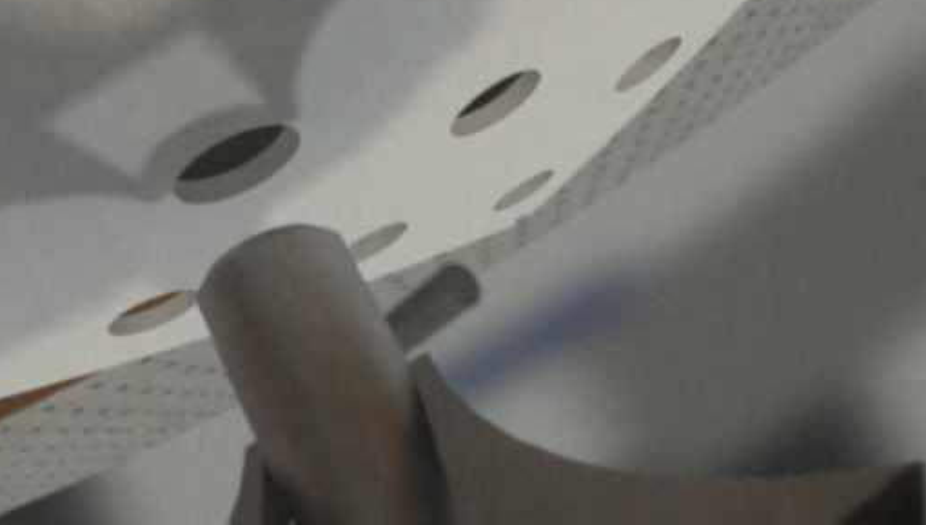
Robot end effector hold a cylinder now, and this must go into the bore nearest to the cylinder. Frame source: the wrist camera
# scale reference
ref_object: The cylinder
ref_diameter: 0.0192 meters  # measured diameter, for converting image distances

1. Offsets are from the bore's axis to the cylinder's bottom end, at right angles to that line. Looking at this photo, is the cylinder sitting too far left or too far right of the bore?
It's sitting too far left.
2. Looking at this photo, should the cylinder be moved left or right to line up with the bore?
It should be moved right.
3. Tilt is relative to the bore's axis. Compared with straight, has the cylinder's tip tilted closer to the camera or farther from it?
Farther from the camera.
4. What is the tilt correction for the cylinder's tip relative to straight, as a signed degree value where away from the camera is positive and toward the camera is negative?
-6°
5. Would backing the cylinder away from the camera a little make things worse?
No
